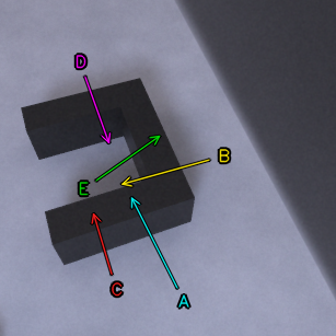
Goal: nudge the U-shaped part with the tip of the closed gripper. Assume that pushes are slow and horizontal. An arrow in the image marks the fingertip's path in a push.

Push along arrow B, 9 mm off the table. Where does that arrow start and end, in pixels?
From (209, 159) to (122, 184)

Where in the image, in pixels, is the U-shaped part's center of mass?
(117, 160)

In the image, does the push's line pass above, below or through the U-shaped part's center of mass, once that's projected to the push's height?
Below it

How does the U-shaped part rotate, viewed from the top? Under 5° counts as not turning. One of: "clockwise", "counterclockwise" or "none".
clockwise
